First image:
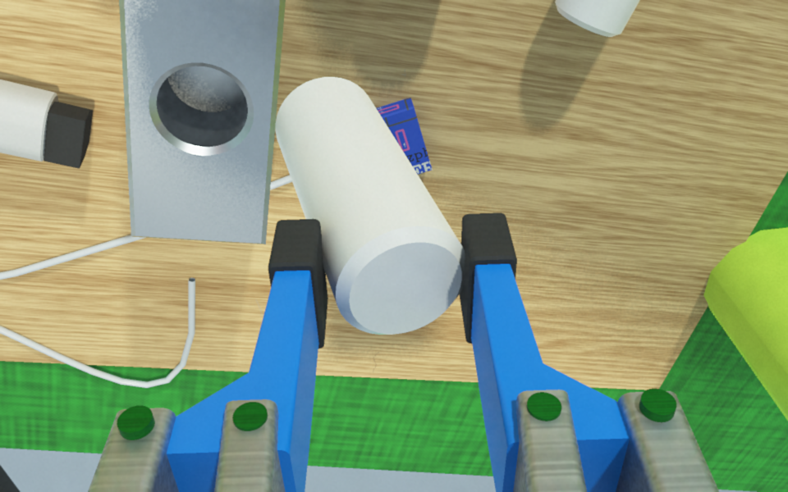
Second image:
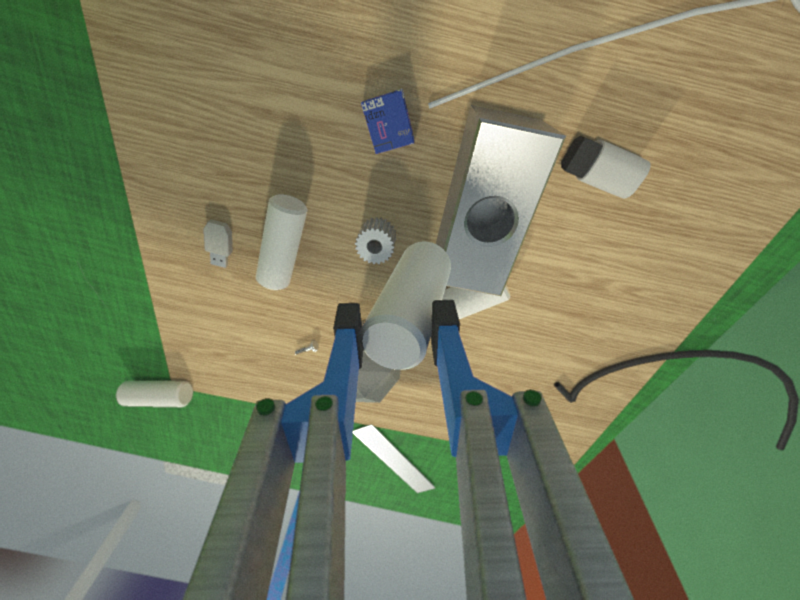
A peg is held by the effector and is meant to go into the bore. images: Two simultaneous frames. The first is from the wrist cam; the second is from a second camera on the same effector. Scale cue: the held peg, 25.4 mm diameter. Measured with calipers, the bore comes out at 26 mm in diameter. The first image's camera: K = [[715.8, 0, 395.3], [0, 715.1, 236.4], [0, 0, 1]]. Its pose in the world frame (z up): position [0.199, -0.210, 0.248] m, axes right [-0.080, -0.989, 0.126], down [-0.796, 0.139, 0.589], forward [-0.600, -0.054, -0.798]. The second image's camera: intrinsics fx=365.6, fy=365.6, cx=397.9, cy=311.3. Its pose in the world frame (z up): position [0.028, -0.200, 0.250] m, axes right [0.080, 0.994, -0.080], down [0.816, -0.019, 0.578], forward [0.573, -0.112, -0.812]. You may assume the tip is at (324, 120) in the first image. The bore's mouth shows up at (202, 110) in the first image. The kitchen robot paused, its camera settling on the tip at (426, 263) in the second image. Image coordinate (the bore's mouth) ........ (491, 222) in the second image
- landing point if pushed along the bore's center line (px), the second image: (427, 237)

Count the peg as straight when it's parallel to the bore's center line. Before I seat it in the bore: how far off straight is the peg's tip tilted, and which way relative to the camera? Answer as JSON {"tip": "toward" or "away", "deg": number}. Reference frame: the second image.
{"tip": "away", "deg": 3}

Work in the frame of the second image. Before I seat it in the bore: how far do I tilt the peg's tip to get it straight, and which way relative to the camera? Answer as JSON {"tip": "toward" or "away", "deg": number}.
{"tip": "toward", "deg": 3}
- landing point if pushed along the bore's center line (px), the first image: (319, 71)
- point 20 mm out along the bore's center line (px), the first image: (195, 144)
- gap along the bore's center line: 31 mm
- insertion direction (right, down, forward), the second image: [0.08, -0.58, 0.81]
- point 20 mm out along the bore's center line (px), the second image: (496, 237)

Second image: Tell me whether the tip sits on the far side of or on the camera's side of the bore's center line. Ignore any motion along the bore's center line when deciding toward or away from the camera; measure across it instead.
far side

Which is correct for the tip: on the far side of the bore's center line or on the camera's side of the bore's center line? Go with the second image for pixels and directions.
far side
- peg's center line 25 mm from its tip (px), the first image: (348, 171)

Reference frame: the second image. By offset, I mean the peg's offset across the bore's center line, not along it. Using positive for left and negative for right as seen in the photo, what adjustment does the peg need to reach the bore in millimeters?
-36 mm

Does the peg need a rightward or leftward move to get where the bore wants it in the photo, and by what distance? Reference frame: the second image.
Rightward, 36 mm
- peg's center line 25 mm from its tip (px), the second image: (416, 288)
